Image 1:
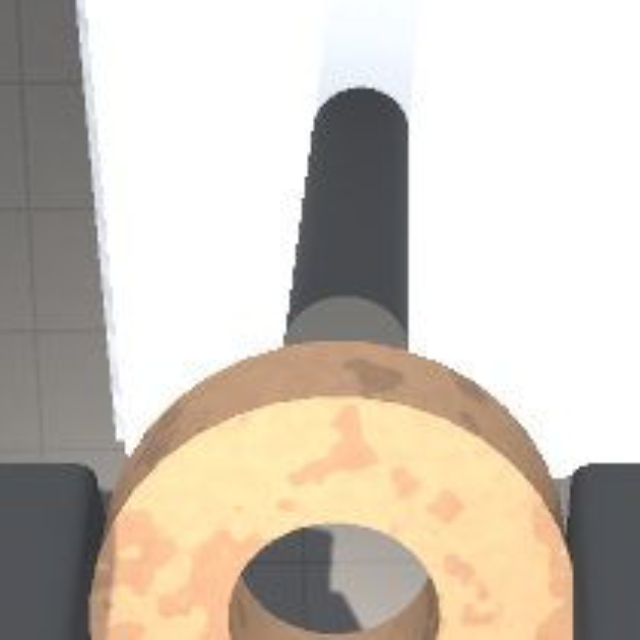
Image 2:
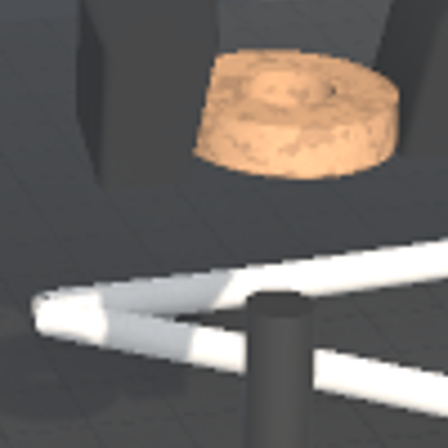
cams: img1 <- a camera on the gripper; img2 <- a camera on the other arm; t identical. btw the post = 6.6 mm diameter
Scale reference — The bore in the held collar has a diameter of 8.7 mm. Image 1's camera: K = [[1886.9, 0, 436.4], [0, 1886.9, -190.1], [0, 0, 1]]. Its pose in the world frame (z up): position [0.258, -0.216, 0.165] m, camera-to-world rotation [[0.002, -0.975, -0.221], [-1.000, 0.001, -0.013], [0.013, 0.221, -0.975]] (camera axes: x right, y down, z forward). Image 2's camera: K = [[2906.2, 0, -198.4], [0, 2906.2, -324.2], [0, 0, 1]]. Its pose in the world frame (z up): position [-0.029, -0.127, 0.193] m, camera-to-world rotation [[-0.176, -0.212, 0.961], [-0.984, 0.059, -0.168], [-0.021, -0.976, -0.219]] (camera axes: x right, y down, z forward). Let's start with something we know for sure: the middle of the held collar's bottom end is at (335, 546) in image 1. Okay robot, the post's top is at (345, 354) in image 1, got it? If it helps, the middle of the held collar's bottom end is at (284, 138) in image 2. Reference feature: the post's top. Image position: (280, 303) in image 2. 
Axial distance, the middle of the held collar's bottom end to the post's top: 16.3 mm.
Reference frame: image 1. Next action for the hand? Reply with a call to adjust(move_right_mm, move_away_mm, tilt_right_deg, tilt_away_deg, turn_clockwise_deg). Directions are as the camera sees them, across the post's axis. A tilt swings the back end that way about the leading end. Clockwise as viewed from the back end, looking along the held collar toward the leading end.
adjust(-0.1, -0.1, -1, 0, 0)

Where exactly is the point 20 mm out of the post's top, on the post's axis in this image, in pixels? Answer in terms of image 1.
(328, 597)

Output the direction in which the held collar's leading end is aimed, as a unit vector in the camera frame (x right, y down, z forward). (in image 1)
[-0.04, -0.22, 0.97]

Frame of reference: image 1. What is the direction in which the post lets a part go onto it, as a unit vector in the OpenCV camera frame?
[-0.01, -0.22, 0.98]

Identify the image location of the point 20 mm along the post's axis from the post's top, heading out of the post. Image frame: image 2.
(283, 99)

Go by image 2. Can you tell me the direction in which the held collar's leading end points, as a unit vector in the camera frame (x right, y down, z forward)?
[0.00, 0.98, 0.21]

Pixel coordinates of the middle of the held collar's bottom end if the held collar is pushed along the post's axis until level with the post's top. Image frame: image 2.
(281, 303)

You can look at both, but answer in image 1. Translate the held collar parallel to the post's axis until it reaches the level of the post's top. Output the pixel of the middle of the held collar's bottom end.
(348, 357)
